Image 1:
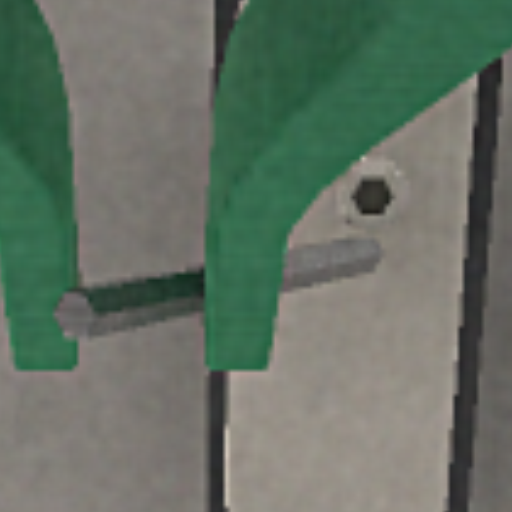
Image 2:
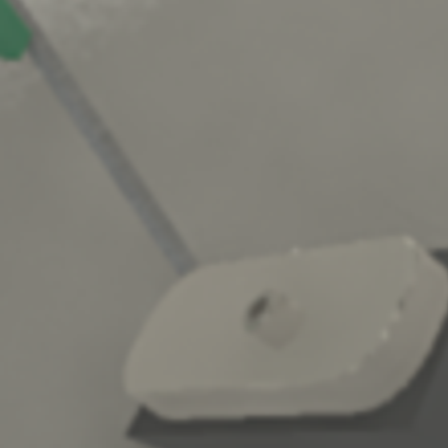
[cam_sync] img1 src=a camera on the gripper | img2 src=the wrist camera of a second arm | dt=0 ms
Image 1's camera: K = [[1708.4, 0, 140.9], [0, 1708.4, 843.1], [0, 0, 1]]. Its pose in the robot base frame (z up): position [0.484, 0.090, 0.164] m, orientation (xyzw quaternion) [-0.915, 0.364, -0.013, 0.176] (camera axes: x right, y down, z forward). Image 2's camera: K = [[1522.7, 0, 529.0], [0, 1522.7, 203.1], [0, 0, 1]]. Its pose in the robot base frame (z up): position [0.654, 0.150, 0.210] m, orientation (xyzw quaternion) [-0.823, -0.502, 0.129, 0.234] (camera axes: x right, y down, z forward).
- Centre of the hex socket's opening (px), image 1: (372, 196)
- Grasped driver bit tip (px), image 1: (366, 253)
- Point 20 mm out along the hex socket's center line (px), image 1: (367, 207)
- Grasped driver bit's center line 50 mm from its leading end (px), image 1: (86, 312)
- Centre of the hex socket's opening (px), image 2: (258, 307)
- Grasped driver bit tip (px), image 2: (188, 269)
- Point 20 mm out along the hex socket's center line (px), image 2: (140, 216)
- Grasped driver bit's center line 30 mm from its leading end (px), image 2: (52, 68)
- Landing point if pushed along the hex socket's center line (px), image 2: (239, 309)
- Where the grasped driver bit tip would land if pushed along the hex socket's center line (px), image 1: (368, 246)
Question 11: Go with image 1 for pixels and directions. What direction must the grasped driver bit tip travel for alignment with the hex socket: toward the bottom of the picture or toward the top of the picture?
Up
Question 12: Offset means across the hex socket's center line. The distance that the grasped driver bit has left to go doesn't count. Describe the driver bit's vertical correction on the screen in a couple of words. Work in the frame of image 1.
Move it up
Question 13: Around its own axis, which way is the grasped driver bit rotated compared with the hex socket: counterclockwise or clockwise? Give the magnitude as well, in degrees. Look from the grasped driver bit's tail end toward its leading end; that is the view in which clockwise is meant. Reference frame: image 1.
Unclear from this view: somewhere between 20 degrees clockwise and 11 degrees counterclockwise. A closer look or another angle would help.
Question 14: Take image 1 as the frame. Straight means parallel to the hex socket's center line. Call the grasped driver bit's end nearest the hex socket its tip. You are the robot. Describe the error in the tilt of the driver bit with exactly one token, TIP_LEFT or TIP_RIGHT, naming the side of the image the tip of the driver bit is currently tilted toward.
TIP_RIGHT
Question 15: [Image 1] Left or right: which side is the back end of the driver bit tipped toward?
Left
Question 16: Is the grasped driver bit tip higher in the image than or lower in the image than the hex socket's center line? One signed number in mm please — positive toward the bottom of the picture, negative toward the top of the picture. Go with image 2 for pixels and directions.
1.6
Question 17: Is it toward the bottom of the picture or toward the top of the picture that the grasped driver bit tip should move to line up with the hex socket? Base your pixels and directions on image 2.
Up
